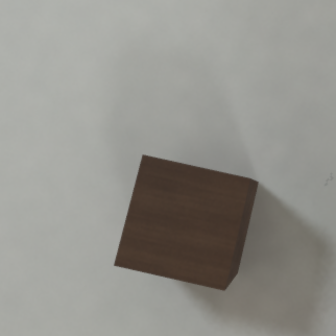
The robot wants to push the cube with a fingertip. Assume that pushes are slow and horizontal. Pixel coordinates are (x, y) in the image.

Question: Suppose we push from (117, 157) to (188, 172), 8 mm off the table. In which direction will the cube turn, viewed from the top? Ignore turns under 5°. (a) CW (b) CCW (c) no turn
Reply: a
